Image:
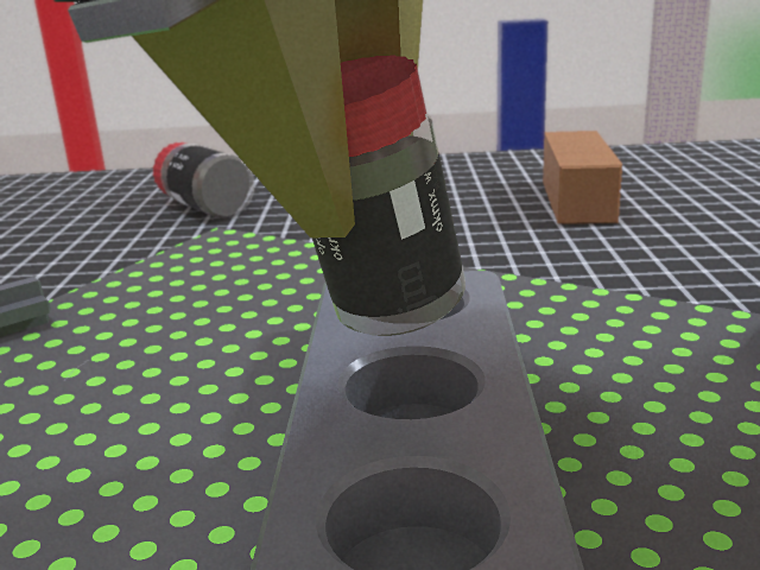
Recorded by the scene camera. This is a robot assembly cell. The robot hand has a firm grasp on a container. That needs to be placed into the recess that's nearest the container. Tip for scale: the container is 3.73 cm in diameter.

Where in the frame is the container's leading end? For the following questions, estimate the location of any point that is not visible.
(401, 299)
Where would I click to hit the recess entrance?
(411, 379)
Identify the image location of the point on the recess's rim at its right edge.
(477, 377)
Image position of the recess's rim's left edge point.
(344, 382)
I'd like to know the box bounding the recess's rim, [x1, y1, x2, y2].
[344, 349, 478, 415]
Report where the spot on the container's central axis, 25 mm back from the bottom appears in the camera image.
(381, 222)
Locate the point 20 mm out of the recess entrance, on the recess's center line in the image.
(408, 317)
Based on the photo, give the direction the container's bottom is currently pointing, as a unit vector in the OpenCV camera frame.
[0.23, 0.83, 0.51]
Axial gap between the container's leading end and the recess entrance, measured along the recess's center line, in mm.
25 mm
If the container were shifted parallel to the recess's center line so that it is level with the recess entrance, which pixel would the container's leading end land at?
(404, 377)
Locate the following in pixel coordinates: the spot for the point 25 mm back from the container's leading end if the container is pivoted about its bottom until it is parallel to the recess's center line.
(397, 214)
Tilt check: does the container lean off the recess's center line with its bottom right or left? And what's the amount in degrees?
10° right
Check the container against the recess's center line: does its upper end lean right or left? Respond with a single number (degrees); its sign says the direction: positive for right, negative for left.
-10
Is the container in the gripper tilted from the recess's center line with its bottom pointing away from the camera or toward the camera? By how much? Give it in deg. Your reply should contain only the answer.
9° away
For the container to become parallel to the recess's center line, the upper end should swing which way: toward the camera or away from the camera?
Away
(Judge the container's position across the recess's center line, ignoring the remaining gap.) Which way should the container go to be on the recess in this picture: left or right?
right
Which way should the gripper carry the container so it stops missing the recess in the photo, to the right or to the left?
It should carry it to the right.
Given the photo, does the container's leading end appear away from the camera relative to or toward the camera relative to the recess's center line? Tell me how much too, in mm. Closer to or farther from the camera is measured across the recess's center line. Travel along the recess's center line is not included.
2 mm away
